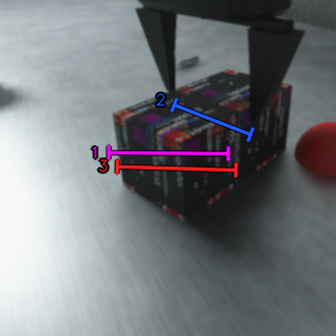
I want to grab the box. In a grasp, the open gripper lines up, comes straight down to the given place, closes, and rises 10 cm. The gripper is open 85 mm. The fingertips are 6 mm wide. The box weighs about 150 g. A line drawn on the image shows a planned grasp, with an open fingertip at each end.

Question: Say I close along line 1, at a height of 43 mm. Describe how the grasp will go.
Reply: It slips out as the fingers close.
